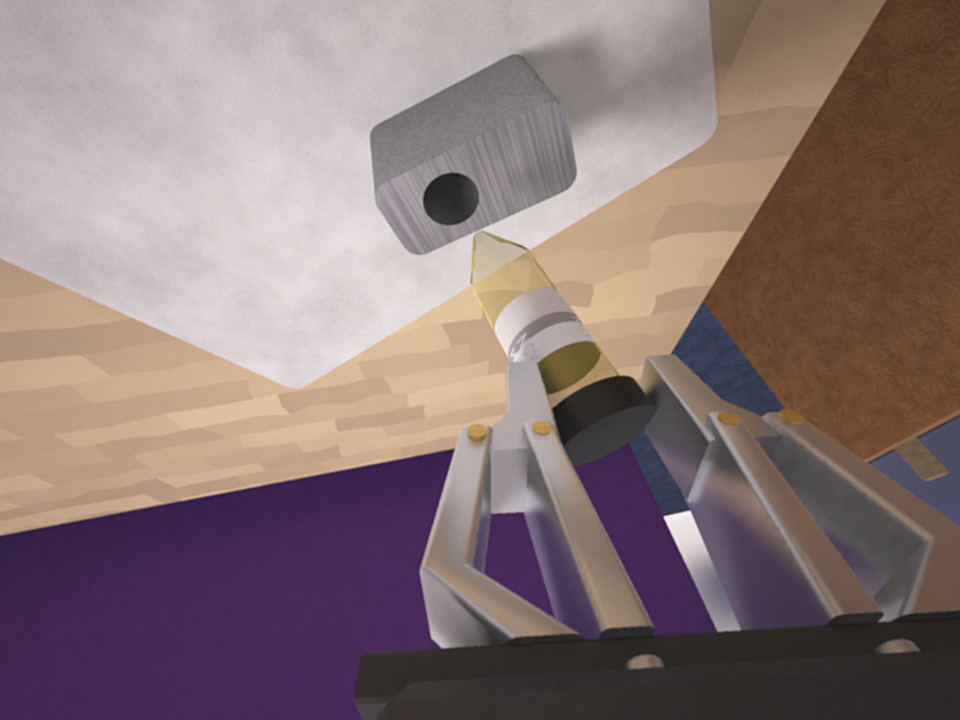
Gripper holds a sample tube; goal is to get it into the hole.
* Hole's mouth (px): [451, 200]
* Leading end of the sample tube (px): [480, 237]
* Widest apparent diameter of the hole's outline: 57 px
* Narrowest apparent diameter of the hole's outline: 52 px
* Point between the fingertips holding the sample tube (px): [587, 387]
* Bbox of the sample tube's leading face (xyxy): [472, 230, 487, 244]
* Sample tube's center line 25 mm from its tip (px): [501, 272]
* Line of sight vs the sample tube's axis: 41°
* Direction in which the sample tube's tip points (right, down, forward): [-0.35, -0.75, 0.56]
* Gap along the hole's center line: 37.6 mm
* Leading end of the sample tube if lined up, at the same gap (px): [464, 245]
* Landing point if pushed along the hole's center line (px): [464, 192]

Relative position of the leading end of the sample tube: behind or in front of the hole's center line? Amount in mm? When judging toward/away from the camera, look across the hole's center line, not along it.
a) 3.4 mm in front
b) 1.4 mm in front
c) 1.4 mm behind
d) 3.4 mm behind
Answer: b

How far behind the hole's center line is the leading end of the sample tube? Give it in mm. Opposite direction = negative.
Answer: -1.4

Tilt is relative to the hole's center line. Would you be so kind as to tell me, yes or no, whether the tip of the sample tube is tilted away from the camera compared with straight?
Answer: No

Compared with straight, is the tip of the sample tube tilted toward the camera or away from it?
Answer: The tip is tilted 3° toward the camera.

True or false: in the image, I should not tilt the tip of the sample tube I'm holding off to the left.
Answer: True

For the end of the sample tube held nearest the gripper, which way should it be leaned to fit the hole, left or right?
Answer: left

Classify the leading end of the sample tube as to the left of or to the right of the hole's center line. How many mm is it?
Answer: 7.7 mm right
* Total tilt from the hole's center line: 9°
